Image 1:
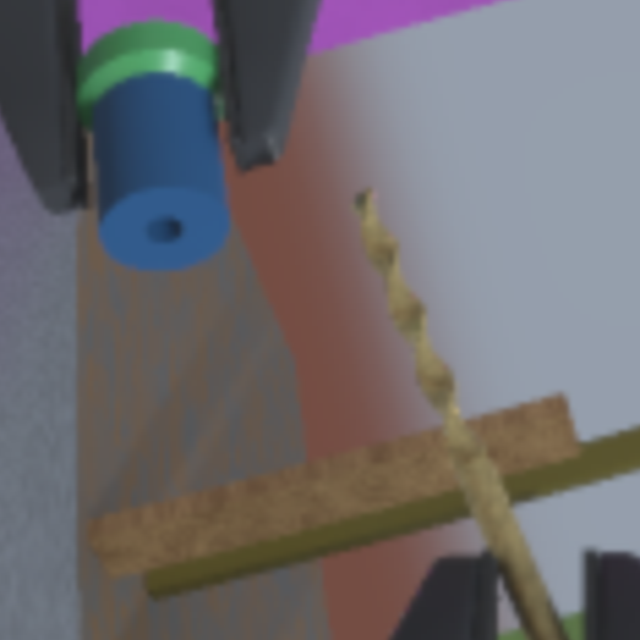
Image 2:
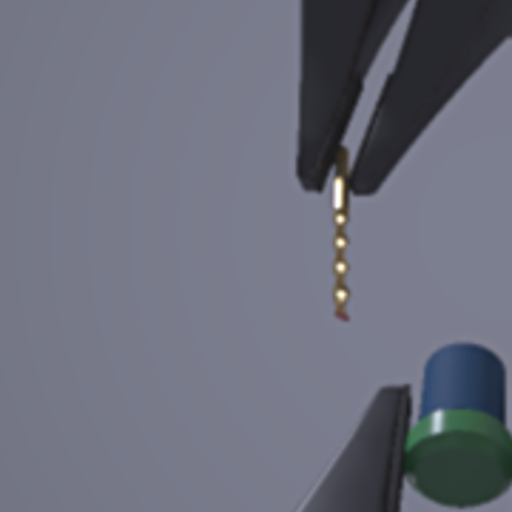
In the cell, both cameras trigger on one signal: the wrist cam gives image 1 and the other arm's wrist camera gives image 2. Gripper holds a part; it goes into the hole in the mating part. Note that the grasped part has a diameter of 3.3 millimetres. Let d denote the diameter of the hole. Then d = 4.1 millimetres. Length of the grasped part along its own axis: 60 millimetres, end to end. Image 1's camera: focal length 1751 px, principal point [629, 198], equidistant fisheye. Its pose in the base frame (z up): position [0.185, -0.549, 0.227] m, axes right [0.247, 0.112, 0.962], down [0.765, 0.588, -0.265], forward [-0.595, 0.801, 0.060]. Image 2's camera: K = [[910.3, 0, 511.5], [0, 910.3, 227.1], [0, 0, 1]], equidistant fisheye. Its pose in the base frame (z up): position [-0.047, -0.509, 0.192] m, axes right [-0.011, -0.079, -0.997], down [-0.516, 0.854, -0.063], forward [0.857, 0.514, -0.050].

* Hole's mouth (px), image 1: [164, 230]
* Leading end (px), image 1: [362, 199]
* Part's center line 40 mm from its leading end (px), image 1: [501, 533]
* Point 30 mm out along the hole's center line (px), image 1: [192, 481]
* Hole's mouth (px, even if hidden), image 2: [465, 374]
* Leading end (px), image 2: [342, 316]
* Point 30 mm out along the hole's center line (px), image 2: [471, 274]
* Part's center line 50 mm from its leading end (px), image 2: [341, 172]
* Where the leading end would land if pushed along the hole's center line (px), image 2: [335, 341]
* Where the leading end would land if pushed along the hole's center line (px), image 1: [352, 145]
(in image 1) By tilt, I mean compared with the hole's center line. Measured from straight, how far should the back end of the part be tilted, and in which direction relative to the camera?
3°, away from the camera
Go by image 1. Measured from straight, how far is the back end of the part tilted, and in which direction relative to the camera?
3°, toward the camera
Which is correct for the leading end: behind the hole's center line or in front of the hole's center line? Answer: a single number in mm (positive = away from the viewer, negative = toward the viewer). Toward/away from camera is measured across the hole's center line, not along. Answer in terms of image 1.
-9
